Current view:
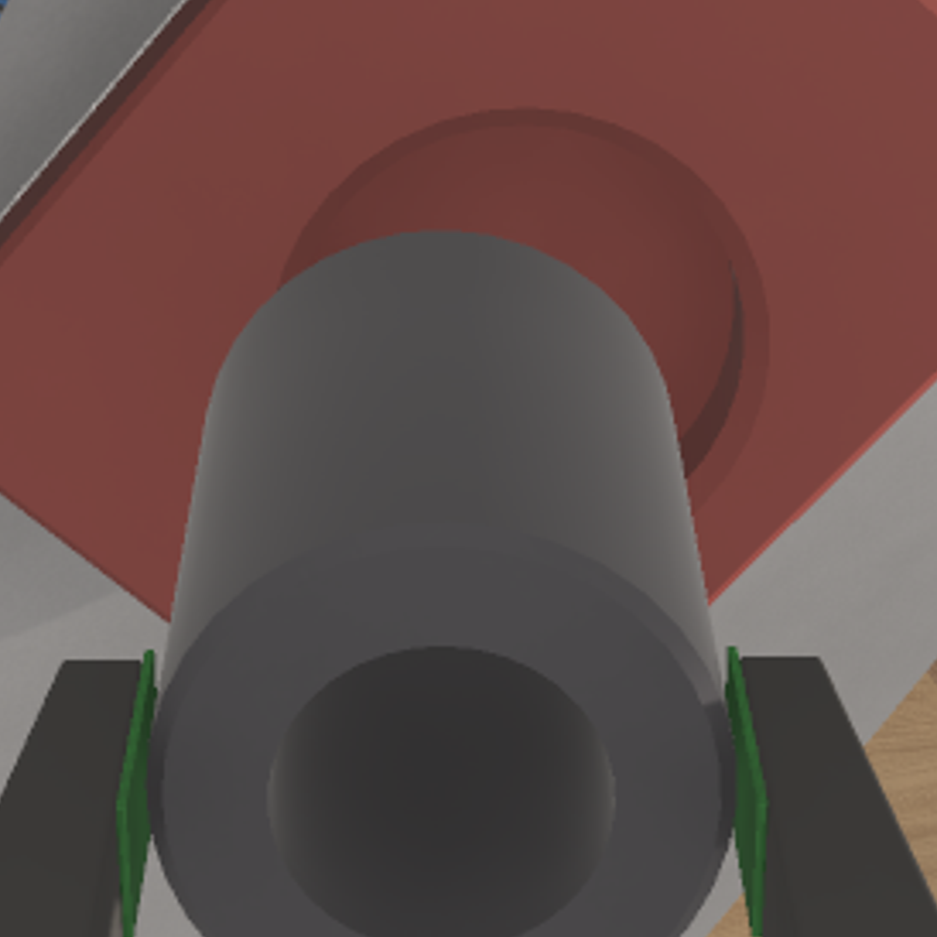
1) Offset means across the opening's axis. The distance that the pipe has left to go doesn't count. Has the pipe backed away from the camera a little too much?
Yes

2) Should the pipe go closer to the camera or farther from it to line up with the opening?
Closer

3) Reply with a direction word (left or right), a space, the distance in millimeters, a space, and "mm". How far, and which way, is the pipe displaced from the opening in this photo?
left 7.4 mm

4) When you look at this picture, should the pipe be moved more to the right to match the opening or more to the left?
right
